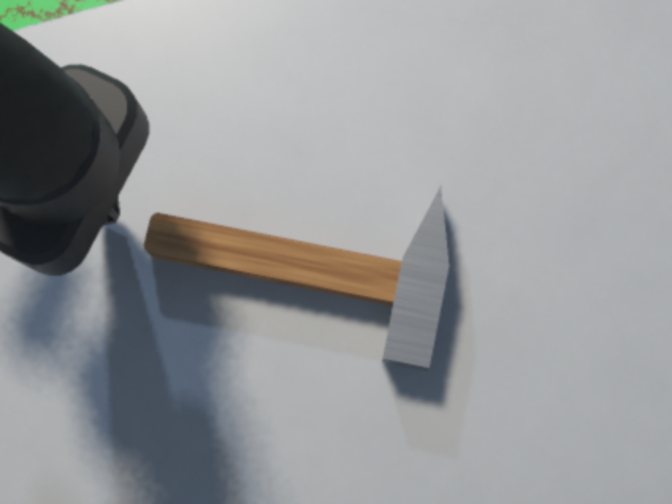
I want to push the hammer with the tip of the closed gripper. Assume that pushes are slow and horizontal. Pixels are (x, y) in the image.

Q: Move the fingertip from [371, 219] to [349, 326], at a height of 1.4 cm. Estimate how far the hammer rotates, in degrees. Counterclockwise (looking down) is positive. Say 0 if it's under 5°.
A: 49
